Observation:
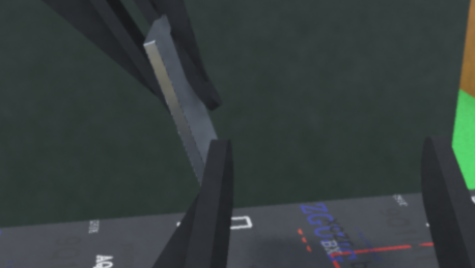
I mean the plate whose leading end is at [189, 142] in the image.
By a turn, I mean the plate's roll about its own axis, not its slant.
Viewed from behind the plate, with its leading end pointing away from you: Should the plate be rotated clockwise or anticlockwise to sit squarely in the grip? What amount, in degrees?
15° clockwise
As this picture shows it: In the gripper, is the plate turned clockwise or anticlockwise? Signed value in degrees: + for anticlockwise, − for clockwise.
-15
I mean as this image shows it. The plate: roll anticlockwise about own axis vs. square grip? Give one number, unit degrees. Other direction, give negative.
-15
